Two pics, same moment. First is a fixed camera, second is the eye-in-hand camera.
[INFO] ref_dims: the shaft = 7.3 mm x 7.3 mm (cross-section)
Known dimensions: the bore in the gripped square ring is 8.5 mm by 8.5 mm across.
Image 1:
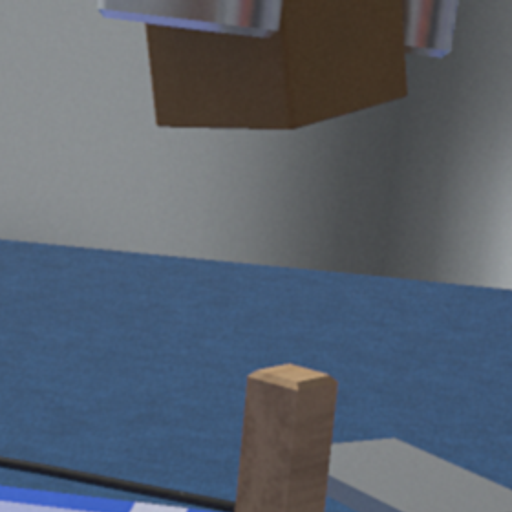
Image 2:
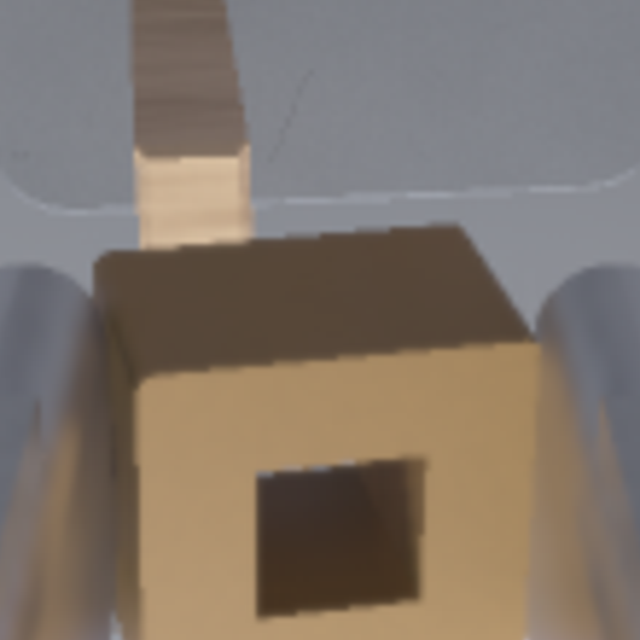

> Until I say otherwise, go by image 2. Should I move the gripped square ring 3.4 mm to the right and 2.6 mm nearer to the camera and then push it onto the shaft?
Not yet. That move goes the wrong way. Tilt the gripped square ring's tail end 8° to the left and 7° nearer to the camera, pivoting on its leading end. Shift the gripped square ring 3.4 mm to the left and 2.6 mm nearer to the camera. Then slide it straight on.
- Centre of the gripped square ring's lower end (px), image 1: (281, 112)
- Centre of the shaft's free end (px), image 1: (293, 372)
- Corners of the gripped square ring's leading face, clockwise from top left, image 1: (152, 127), (272, 95), (411, 96), (292, 130)
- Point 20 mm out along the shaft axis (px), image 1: (310, 197)
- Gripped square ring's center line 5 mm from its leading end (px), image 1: (277, 65)
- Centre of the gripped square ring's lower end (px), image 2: (279, 404)
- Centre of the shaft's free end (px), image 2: (194, 202)
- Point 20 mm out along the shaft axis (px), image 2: (204, 309)
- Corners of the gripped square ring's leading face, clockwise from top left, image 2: (90, 250), (466, 219), (450, 542), (101, 579)
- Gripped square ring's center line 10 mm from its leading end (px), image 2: (321, 496)
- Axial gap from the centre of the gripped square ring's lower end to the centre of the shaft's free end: 29.2 mm
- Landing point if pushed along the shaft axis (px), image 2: (252, 233)
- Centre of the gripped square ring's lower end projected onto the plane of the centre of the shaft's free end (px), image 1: (257, 372)
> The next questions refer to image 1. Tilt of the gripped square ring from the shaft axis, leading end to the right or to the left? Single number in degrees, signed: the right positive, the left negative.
11
